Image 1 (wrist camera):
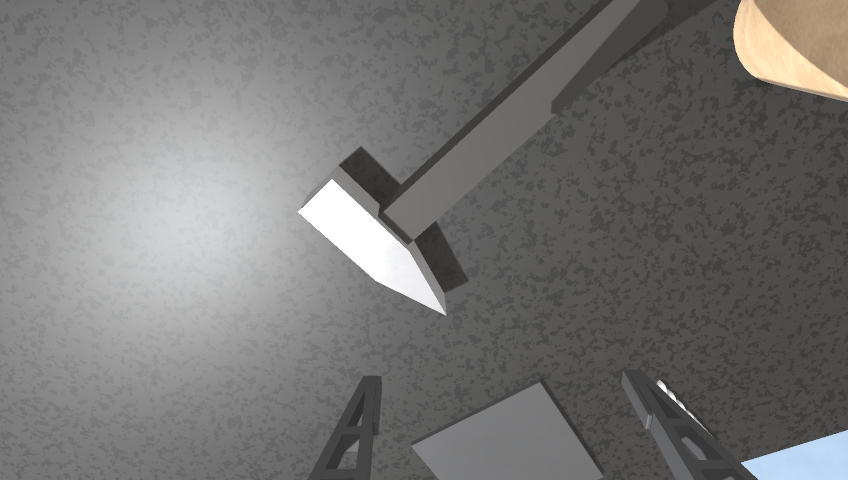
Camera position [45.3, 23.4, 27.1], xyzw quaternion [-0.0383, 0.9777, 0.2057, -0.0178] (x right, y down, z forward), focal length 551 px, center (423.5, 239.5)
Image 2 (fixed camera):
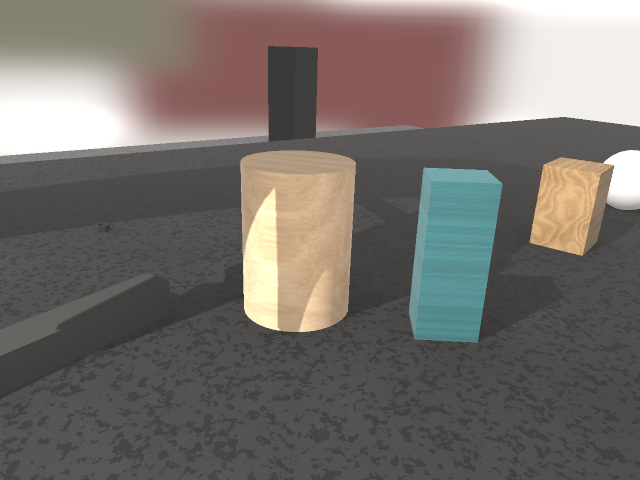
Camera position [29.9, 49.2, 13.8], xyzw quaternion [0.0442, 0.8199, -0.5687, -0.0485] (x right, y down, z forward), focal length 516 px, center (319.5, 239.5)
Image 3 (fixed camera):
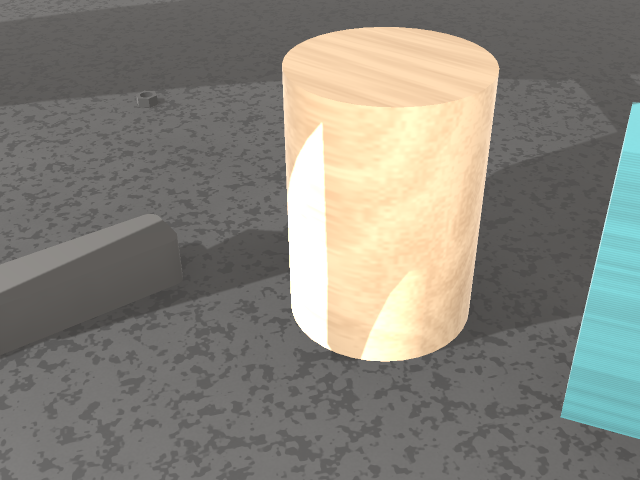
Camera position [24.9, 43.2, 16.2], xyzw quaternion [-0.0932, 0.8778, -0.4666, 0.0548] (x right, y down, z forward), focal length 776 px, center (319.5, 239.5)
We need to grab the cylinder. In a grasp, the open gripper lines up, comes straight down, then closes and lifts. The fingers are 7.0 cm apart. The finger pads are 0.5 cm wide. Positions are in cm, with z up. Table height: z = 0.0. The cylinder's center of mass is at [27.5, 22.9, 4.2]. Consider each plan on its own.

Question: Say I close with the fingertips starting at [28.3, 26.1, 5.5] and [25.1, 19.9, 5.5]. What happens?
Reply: It's held firmly, and lifts cleanly.

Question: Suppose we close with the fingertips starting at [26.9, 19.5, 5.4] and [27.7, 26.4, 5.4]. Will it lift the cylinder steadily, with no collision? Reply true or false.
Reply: true

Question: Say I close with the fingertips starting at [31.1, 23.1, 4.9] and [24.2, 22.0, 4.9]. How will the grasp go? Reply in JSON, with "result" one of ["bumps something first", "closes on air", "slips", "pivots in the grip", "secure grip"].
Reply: {"result": "secure grip"}

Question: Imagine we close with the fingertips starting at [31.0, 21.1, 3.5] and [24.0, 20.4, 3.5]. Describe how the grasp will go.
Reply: It slips out as the fingers close.

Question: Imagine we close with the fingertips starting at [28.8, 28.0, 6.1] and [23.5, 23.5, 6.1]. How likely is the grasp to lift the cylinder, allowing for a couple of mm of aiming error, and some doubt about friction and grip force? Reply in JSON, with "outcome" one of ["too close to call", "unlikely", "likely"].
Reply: {"outcome": "unlikely"}

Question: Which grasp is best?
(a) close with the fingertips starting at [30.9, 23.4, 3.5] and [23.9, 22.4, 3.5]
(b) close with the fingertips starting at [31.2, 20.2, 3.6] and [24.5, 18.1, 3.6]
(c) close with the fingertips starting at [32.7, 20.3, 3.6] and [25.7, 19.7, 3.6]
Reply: (a)

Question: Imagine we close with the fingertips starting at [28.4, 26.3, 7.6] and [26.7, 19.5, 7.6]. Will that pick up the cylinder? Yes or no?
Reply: Yes

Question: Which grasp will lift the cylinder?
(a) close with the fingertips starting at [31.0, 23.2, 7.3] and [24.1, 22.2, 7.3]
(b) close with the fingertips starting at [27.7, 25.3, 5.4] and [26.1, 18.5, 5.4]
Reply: (a)
